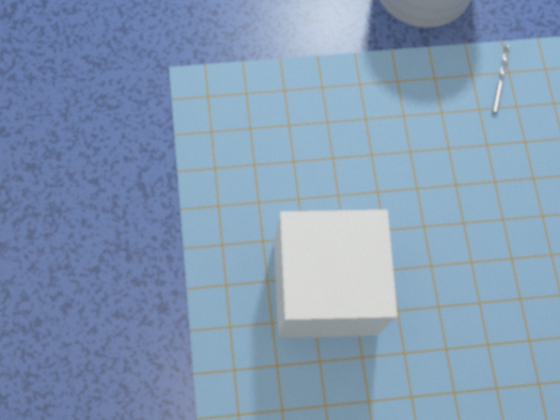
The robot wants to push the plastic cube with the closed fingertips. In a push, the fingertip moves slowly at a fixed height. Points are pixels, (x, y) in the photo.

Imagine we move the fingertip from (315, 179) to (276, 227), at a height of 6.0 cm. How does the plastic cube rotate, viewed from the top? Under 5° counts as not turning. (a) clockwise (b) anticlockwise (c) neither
b

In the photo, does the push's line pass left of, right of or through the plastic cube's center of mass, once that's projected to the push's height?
Left of it

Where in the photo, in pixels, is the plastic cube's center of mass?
(330, 276)

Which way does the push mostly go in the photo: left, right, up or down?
down
